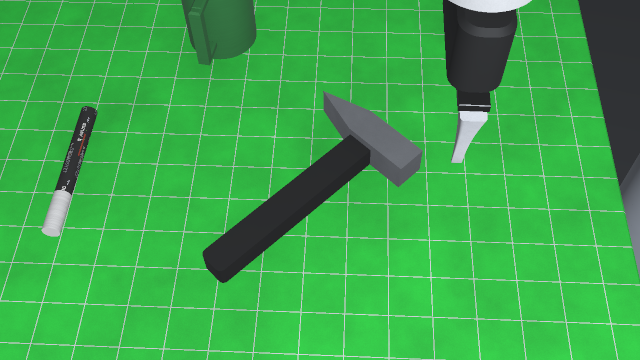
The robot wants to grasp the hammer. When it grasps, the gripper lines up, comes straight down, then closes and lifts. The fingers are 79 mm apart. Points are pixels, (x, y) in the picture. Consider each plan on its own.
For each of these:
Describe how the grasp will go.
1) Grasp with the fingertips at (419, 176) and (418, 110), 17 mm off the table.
A finger catches its edge, and pushes it aside.
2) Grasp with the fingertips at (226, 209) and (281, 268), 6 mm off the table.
It swings in the fingers, since they grip too far from its center of mass.
